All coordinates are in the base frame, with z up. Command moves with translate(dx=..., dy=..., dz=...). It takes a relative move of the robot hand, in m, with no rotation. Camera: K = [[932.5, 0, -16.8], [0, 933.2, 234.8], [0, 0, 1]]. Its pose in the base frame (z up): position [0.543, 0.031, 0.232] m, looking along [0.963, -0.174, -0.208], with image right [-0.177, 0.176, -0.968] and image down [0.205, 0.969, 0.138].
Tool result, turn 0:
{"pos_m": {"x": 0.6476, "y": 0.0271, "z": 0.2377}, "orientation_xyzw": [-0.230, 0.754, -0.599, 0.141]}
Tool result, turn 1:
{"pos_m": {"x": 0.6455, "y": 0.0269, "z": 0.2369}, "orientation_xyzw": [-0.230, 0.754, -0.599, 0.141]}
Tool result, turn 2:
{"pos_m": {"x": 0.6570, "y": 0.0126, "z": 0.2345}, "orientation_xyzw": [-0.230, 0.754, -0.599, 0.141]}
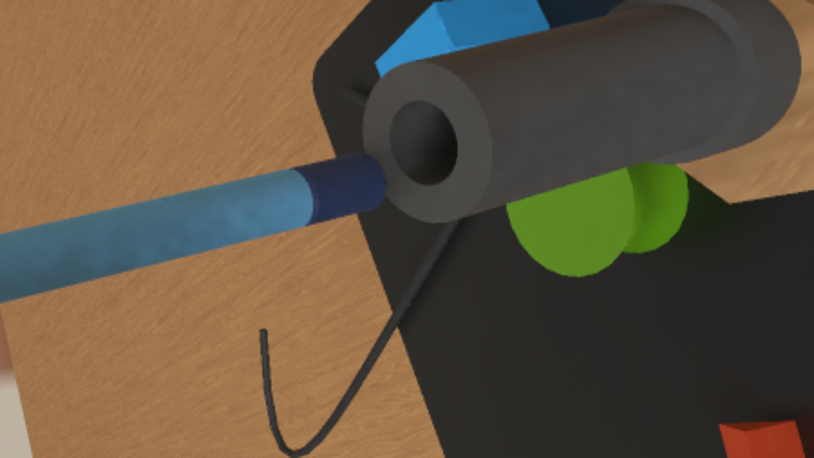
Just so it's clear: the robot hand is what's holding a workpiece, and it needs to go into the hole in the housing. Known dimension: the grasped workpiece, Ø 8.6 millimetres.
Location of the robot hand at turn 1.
{"x": 0.6455, "y": 0.0269, "z": 0.2369}

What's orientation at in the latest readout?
[-0.230, 0.754, -0.599, 0.141]

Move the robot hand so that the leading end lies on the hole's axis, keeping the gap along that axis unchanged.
translate(dx=-0.0117, dy=-0.0018, dz=-0.0007)
